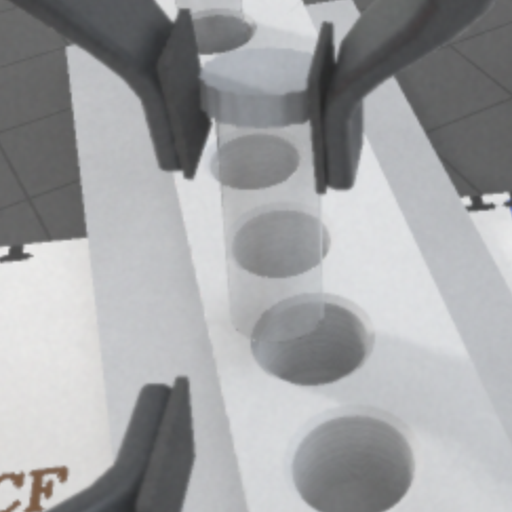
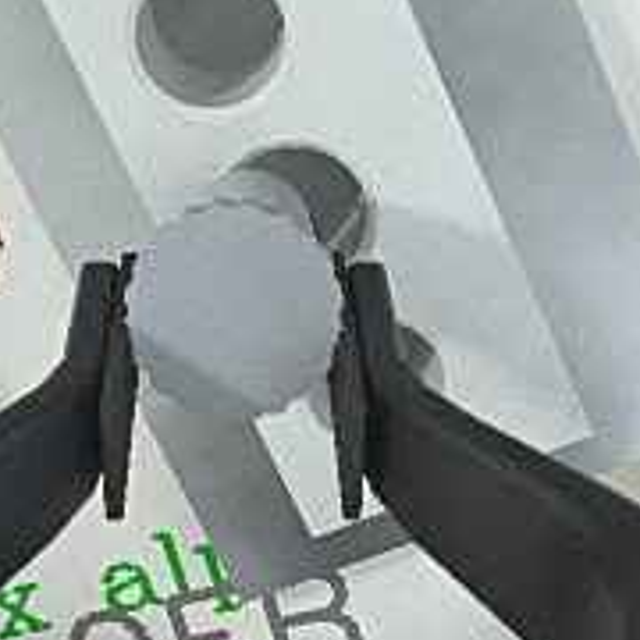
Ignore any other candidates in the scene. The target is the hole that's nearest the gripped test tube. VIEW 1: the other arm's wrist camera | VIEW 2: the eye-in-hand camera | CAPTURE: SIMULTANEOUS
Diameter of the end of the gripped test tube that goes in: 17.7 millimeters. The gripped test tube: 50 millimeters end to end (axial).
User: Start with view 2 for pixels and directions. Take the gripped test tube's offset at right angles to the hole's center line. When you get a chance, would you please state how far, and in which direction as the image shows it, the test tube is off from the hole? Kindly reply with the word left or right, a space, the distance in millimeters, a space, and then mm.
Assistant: left 7 mm
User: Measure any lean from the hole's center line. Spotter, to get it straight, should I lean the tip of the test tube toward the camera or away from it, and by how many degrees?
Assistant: Toward the camera, 12.8°
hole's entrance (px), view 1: [312, 337]
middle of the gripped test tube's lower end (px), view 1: [277, 318]
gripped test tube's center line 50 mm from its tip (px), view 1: [265, 70]
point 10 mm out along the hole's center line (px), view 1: [309, 301]
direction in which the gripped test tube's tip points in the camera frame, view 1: [-0.01, 0.87, 0.50]
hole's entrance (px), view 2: [295, 219]
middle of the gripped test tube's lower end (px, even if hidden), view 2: [248, 231]
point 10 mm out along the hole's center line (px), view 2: [295, 246]
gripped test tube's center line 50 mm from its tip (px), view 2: [233, 313]
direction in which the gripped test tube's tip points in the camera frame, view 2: [0.04, -0.03, 1.00]
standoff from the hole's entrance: 5 mm
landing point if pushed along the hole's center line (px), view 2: [249, 219]
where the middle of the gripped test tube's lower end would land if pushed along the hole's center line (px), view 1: [279, 334]
